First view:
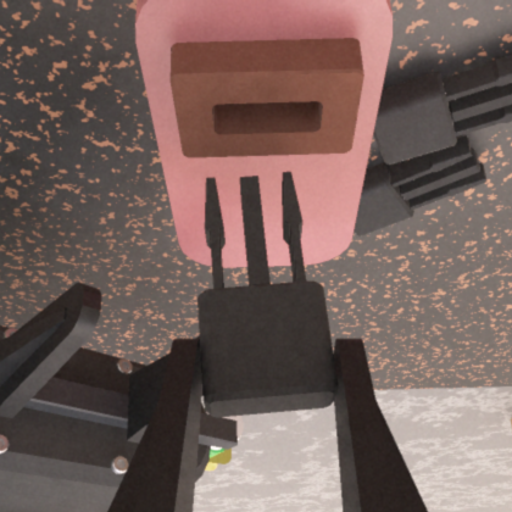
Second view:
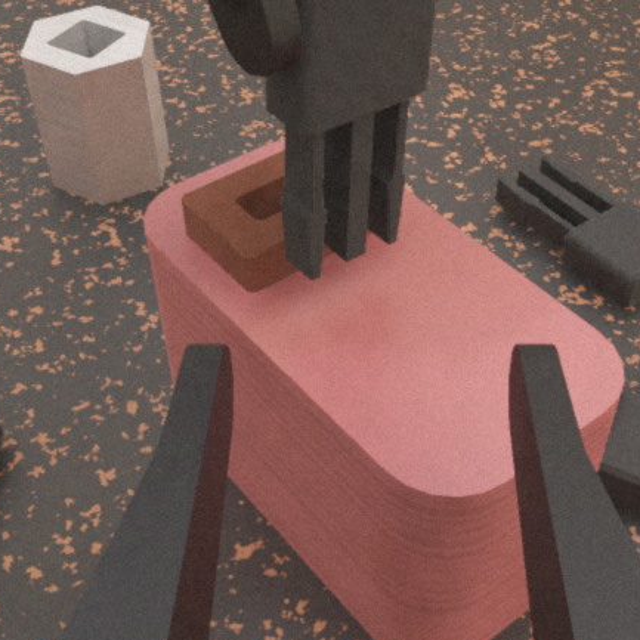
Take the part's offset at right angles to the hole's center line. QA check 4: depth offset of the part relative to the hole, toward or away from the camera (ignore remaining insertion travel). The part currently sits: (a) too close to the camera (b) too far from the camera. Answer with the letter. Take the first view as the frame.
b

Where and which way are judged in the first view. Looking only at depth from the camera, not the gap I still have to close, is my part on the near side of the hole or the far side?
It's on the far side.

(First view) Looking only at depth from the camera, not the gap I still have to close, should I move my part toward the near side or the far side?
Toward the near side.

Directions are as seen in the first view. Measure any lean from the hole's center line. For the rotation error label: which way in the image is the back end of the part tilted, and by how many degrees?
Right, 3°

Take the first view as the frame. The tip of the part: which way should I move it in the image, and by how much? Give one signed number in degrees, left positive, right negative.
-3°

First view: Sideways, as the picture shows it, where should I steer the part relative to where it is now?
Further right

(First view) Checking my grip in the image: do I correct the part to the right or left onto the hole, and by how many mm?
Right, 3.8 mm

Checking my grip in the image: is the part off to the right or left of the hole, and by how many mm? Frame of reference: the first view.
Left, 3.8 mm
